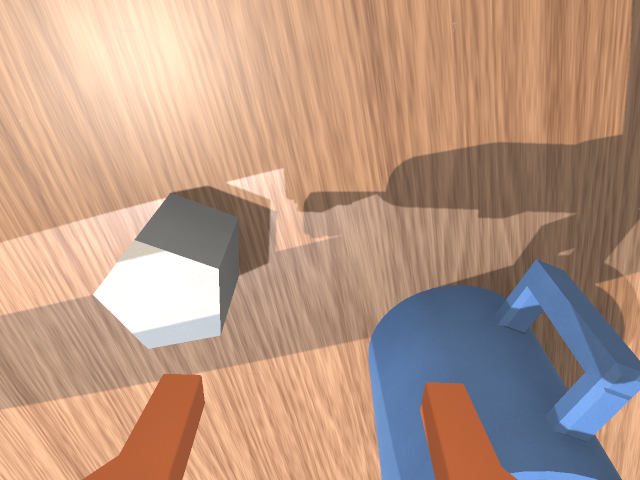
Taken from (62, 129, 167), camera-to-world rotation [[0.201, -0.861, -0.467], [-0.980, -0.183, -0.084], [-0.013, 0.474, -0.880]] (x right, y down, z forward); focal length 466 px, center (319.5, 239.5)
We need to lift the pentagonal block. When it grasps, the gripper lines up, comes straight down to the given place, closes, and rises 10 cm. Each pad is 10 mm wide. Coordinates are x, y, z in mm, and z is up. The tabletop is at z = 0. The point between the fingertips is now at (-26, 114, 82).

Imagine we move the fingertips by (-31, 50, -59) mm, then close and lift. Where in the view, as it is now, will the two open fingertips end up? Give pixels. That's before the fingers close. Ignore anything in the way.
(101, 311) and (244, 315)

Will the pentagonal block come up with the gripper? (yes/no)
yes

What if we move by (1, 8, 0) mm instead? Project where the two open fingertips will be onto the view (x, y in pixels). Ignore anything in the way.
(169, 382) and (391, 389)

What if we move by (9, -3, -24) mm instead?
(234, 306) and (426, 313)
